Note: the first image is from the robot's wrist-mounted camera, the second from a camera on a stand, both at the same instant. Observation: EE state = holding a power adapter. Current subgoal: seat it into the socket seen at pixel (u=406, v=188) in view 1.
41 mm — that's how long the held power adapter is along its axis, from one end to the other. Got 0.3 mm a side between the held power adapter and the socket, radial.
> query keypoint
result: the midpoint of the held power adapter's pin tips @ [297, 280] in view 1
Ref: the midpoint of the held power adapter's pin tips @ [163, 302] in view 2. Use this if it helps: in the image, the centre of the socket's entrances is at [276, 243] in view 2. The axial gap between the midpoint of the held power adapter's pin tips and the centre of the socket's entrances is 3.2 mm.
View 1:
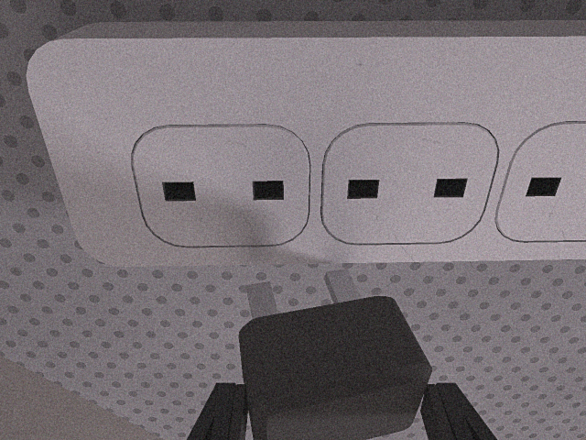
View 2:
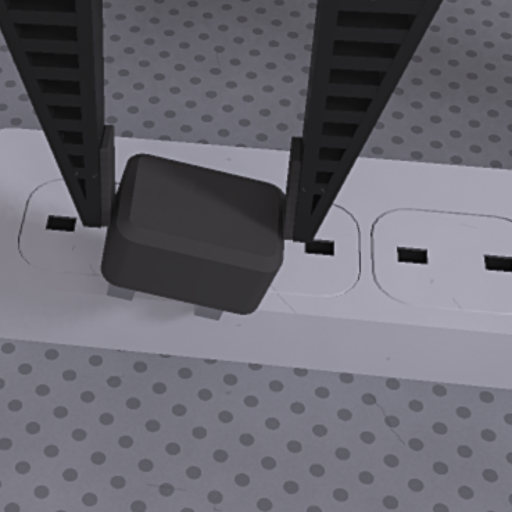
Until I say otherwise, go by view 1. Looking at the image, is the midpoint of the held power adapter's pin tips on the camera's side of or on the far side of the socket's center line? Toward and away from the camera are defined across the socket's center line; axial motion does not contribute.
far side
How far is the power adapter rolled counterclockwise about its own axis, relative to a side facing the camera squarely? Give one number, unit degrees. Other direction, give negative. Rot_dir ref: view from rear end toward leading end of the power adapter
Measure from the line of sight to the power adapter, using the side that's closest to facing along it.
-14
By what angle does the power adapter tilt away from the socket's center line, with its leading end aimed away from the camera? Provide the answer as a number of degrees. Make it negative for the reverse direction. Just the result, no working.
-9
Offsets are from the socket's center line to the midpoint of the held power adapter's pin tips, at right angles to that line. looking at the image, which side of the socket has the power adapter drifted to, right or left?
left
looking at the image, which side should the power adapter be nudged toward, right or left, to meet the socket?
right
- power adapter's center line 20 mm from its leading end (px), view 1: [317, 339]
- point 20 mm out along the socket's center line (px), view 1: [429, 233]
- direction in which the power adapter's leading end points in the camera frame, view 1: [-0.24, -0.61, 0.76]
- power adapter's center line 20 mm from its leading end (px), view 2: [183, 257]
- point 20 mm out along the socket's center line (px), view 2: [285, 188]
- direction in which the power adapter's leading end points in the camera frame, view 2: [-0.18, 0.57, 0.80]
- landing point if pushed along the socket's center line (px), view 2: [162, 310]
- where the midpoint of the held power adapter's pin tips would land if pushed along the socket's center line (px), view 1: [297, 273]
